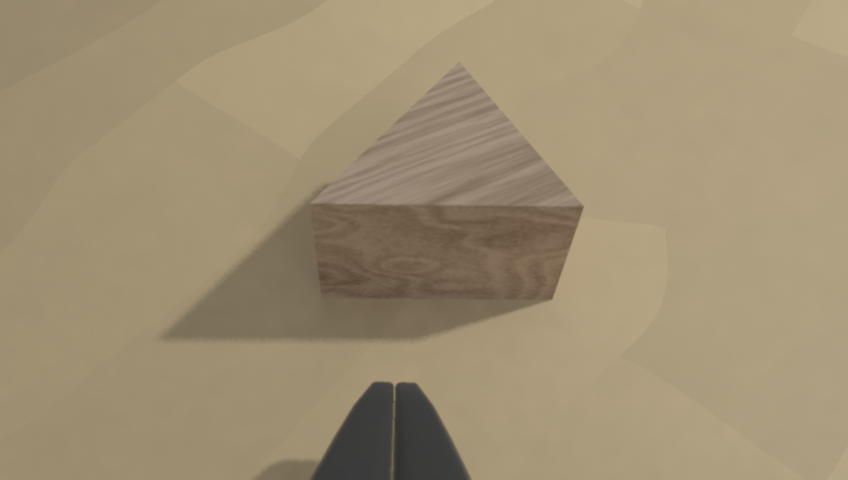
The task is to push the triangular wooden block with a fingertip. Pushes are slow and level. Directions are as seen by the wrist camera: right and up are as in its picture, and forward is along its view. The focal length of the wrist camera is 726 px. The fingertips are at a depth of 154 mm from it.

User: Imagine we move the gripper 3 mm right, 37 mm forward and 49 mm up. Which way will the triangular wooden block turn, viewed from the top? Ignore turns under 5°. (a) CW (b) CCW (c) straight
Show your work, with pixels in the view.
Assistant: The push goes from (394, 400) to (412, 184).
In the view, it goes mostly up.
The center of mass is at (446, 204).
The push's line passes left of the center of mass.
Pushing up, left of the center of mass, turns it clockwise.
Answer: a
